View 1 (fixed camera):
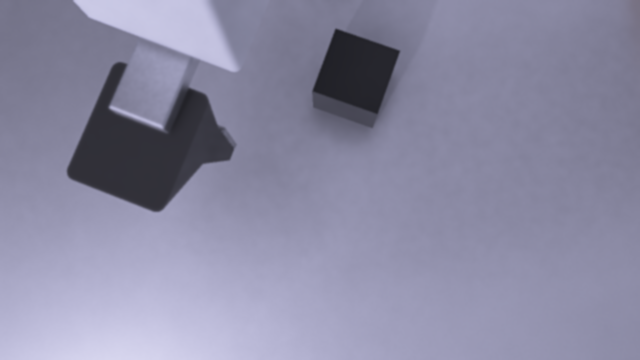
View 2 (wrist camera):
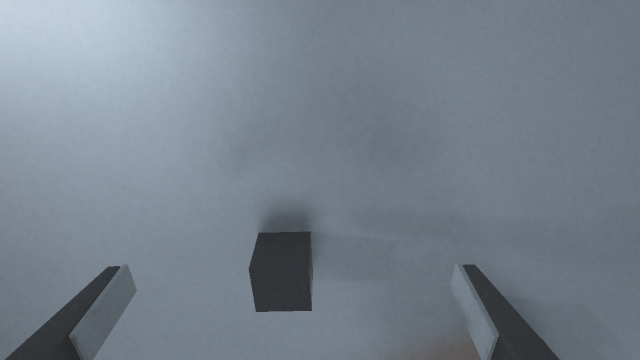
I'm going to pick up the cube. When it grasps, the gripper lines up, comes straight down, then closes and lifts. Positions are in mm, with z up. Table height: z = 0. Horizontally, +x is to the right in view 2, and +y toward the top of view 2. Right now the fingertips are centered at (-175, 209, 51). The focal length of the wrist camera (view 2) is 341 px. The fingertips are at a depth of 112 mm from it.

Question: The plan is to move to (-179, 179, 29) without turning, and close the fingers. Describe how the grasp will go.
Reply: The fingers miss it, and close on air.

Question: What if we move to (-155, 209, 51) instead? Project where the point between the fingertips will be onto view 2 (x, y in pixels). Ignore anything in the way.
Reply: (351, 276)

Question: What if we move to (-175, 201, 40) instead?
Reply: (295, 270)

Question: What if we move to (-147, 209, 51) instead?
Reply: (375, 276)
